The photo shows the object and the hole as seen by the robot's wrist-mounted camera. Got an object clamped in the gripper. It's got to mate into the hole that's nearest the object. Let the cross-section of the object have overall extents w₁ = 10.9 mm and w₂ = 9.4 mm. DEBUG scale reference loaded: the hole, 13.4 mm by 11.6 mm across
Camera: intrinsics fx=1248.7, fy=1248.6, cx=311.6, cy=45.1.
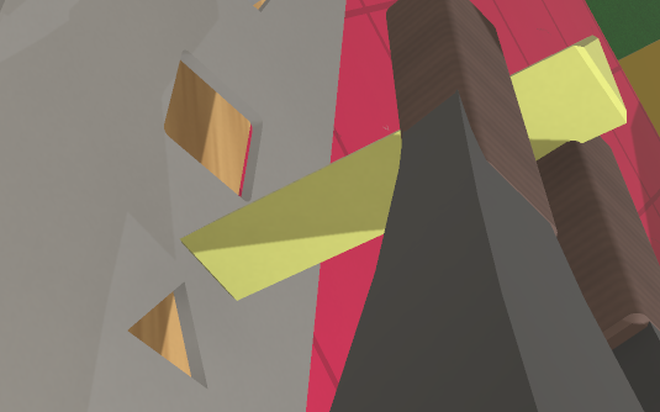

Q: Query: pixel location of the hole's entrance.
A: x=174, y=333
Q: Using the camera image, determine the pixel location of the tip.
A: x=209, y=253
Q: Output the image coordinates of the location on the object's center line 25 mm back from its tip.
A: x=389, y=167
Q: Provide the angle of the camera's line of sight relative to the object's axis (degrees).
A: 59 deg
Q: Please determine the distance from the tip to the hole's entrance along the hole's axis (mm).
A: 7.9 mm
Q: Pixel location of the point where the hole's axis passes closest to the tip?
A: x=222, y=309
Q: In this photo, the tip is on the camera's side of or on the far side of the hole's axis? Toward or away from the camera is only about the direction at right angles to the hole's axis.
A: Far side
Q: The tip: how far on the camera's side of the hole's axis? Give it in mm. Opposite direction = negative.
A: -2.3
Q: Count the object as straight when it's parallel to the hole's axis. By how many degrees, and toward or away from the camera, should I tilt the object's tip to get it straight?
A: 6 degrees, away from the camera.
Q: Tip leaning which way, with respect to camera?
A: Toward the camera.
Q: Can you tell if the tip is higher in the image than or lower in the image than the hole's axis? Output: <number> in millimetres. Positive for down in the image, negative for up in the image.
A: -6.4
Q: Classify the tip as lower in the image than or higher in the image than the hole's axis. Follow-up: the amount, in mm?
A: Higher, 6.4 mm
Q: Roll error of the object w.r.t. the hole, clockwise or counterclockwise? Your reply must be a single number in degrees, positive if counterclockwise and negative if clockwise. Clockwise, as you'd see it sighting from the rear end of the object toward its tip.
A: -7
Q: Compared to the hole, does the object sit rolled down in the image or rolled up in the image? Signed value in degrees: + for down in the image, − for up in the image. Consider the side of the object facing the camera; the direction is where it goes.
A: -7
